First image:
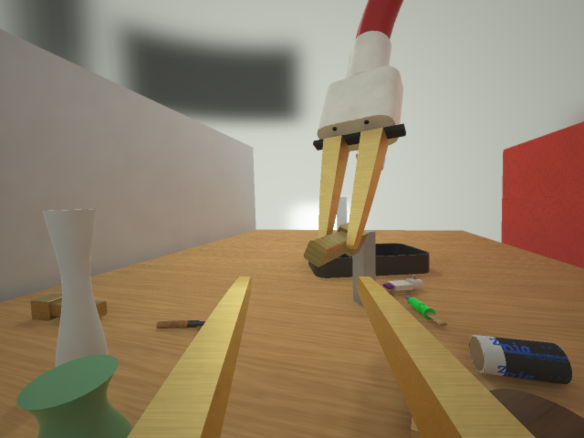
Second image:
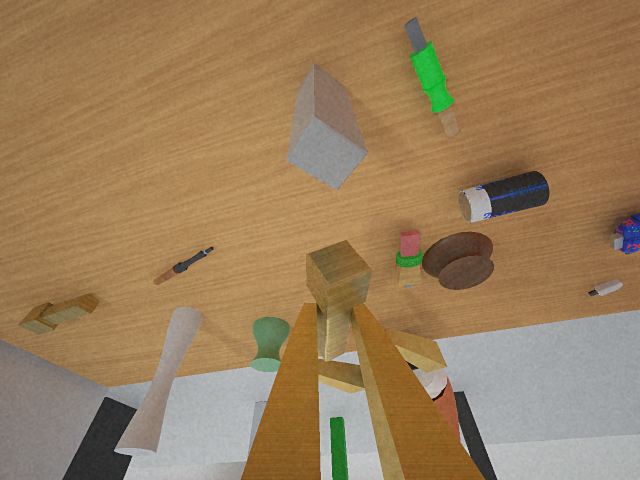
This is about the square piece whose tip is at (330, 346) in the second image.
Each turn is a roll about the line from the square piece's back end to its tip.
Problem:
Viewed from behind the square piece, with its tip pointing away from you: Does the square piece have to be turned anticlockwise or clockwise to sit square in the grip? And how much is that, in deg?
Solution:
27° clockwise

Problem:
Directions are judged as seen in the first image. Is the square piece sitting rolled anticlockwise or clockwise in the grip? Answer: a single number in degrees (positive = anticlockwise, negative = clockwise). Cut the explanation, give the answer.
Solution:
-27

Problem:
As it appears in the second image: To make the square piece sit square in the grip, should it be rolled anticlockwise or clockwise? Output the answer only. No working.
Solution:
clockwise

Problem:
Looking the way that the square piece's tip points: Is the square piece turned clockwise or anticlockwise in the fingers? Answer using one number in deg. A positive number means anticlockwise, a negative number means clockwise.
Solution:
27
